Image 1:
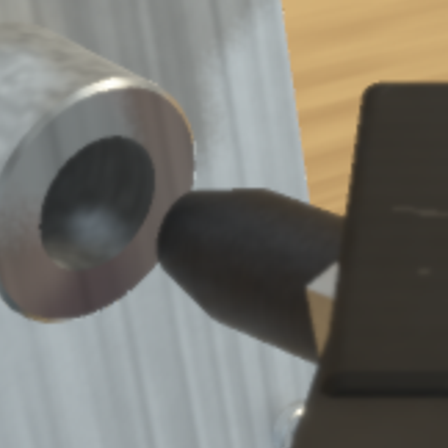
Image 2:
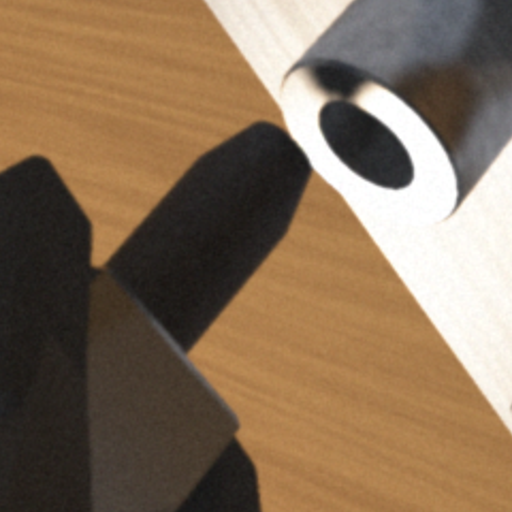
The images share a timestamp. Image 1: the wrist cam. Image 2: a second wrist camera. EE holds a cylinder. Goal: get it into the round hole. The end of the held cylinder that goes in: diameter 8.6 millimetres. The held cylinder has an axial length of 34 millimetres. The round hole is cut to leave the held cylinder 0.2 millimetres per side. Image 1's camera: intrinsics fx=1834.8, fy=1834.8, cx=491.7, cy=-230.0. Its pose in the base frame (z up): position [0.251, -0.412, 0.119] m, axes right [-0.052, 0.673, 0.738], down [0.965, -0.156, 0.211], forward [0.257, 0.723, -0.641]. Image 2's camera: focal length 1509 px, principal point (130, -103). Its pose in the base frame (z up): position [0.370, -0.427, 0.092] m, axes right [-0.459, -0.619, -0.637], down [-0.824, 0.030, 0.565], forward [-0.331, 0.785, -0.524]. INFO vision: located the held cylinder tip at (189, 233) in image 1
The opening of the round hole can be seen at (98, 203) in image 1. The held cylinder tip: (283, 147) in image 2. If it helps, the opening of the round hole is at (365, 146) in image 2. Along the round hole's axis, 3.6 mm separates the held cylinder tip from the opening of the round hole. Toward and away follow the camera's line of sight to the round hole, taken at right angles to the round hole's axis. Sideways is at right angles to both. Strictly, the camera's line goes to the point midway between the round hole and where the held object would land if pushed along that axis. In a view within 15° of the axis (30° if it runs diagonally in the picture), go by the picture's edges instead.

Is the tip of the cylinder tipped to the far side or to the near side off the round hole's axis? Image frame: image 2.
near side
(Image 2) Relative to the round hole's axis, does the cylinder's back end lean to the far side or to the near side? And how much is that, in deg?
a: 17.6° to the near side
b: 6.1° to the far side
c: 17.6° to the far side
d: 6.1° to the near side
b
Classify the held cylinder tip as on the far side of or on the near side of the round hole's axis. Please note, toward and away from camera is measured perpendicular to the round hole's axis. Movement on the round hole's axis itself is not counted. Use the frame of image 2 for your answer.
far side
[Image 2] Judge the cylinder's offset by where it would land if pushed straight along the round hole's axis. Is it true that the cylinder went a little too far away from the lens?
Yes
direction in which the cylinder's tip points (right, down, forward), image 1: [-0.79, -0.12, 0.60]
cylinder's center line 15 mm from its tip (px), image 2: (157, 294)
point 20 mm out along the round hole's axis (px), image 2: (202, 336)
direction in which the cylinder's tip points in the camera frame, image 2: [0.64, -0.63, 0.44]
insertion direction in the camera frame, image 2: [0.64, -0.57, 0.52]
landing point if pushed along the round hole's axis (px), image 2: (310, 117)
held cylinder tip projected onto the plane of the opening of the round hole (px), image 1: (155, 213)
